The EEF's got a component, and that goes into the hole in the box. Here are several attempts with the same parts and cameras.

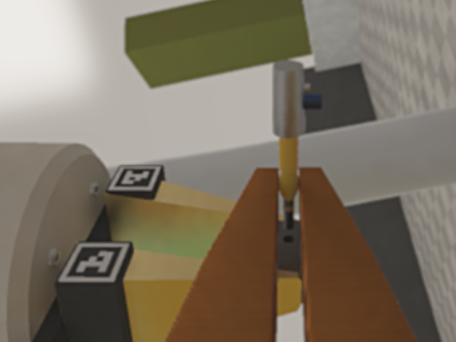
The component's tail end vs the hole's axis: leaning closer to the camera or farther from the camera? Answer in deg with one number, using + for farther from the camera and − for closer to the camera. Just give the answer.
0.1

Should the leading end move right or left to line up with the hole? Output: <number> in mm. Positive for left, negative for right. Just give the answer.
0.0

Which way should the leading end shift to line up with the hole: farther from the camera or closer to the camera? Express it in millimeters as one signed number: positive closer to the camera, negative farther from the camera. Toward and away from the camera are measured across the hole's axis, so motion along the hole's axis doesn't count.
-0.1

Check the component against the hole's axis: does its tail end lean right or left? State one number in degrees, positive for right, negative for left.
0.1

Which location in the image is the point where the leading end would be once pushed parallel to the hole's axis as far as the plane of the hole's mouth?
(288, 239)

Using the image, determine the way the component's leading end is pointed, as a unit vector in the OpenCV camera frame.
[0.00, 0.91, 0.42]

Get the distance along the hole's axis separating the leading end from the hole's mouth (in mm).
5.5

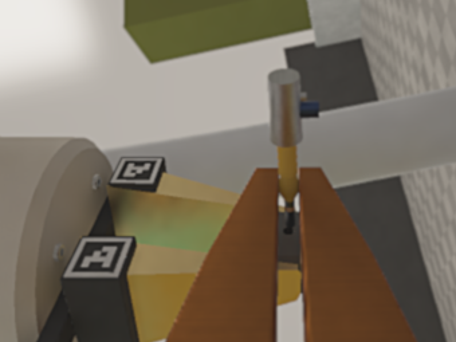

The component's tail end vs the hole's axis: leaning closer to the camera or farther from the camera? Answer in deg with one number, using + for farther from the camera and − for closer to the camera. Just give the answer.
-3.9

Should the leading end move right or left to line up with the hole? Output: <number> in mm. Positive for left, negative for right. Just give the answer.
0.8

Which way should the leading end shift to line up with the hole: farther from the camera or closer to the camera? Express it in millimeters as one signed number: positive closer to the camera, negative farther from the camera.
-1.8

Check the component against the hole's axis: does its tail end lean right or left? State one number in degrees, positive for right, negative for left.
-1.6

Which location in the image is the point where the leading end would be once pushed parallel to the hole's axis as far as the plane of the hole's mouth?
(290, 234)

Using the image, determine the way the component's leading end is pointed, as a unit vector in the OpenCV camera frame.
[0.03, 0.85, 0.53]

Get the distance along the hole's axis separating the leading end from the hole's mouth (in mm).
4.8

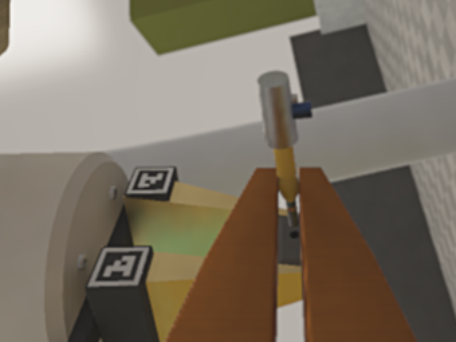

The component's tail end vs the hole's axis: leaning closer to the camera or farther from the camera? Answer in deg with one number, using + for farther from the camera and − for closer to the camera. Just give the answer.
-3.3

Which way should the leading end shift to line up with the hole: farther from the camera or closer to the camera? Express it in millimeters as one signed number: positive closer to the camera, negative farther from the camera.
-8.5

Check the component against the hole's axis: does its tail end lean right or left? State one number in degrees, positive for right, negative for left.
-3.8

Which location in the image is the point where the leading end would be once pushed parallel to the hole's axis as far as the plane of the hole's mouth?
(295, 252)

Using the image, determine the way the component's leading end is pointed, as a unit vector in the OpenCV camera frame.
[0.10, 0.83, 0.55]

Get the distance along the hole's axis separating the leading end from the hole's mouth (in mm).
13.9

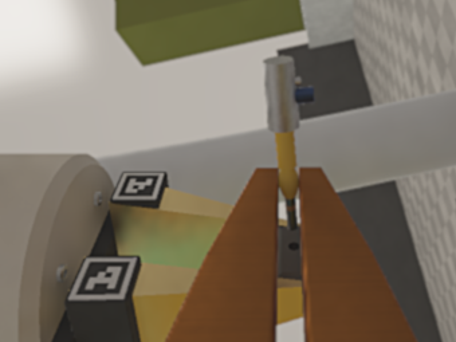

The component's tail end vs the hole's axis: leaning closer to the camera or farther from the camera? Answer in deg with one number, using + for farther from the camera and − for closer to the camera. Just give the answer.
8.3

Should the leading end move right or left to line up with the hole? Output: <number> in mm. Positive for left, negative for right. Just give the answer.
-0.4

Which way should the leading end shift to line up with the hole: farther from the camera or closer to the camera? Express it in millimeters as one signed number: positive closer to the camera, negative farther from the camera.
-1.2

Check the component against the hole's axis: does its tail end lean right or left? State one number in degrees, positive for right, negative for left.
-4.0

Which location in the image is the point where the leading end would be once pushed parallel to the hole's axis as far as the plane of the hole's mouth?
(292, 248)

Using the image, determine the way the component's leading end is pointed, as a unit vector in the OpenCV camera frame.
[0.07, 0.94, 0.34]

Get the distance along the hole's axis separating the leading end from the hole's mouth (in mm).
9.6

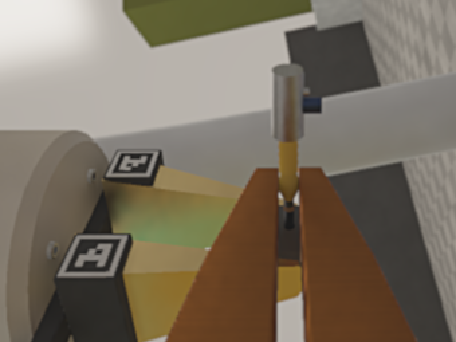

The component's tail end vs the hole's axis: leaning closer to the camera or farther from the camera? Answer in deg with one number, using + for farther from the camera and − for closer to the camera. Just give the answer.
2.0

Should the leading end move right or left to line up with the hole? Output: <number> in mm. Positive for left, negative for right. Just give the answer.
-0.1

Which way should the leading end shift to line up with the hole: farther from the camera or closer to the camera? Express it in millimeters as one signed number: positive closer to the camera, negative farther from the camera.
-0.1

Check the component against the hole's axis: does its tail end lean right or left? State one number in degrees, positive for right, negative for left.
0.3

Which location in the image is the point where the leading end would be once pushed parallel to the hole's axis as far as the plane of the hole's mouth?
(289, 225)

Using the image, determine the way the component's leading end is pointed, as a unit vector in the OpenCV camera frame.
[0.00, 0.88, 0.47]

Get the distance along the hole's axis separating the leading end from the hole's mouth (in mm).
0.2

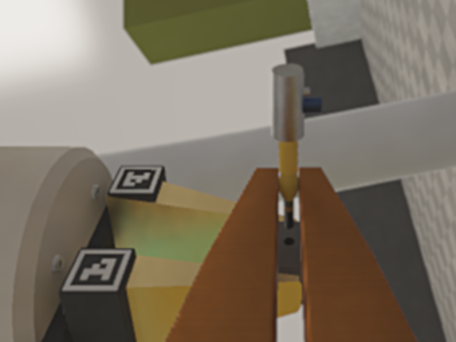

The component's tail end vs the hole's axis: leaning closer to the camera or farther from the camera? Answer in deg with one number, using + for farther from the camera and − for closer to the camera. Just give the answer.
0.0

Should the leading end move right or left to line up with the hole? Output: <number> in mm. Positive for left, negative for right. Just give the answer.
0.0

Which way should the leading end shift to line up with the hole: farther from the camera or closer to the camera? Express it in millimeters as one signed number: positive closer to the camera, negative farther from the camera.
0.0

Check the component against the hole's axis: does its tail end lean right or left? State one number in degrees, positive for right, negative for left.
0.0

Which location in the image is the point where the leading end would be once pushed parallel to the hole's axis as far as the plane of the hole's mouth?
(289, 241)

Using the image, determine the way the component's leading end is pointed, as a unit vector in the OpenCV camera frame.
[0.00, 0.88, 0.47]

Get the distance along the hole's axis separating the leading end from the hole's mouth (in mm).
7.2

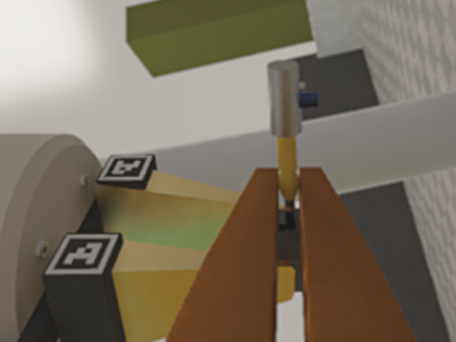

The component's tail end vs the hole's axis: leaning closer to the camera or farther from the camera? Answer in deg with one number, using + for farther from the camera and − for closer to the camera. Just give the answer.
2.3

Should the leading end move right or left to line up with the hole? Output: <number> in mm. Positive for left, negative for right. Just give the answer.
3.0

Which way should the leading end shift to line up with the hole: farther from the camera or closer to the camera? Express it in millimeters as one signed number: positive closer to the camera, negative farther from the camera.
0.1

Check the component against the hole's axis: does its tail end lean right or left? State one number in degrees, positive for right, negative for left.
-1.1

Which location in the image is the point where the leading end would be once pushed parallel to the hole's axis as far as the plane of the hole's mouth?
(291, 227)

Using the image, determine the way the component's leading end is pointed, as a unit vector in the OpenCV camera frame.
[0.04, 0.91, 0.41]

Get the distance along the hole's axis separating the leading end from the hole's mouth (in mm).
0.2
